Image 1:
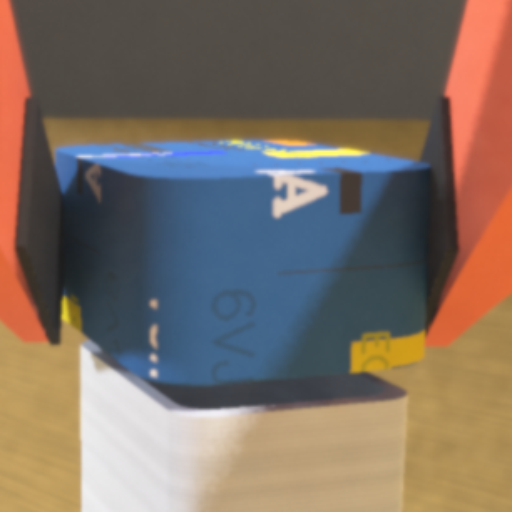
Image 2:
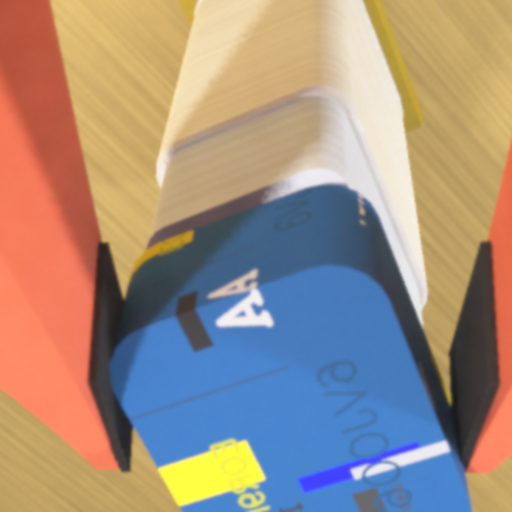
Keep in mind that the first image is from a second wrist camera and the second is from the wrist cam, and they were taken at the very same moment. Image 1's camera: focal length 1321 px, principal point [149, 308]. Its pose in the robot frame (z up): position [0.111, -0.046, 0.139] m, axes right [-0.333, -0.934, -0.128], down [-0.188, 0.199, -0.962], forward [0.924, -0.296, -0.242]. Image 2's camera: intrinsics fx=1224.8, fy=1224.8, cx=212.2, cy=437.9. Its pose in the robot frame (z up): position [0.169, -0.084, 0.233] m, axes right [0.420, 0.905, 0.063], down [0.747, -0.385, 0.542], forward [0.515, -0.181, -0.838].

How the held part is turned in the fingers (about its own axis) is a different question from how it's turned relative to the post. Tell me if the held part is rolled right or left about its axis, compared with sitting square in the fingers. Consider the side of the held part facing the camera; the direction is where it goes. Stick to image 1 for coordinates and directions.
Right

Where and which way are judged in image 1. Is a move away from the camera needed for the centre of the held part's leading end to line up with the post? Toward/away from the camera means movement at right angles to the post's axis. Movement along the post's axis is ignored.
No

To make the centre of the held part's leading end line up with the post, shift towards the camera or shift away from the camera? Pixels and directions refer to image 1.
Towards

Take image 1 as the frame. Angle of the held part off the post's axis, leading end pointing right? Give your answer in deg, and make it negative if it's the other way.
+1

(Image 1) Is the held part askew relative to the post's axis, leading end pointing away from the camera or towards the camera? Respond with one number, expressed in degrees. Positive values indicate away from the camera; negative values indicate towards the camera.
0

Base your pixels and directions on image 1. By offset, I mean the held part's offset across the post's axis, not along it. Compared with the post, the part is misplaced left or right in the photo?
Left

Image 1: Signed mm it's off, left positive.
0.6 mm

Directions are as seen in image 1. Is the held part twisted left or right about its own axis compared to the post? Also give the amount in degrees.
1° left
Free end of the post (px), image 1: [232, 366]
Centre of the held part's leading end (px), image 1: [228, 333]
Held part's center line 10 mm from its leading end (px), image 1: [228, 245]
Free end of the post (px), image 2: [292, 320]
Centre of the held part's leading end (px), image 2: [296, 354]
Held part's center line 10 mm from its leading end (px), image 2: [296, 399]
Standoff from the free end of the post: 3.0 mm
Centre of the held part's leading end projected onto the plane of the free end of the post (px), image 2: [297, 342]
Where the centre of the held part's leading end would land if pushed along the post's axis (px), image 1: [227, 359]
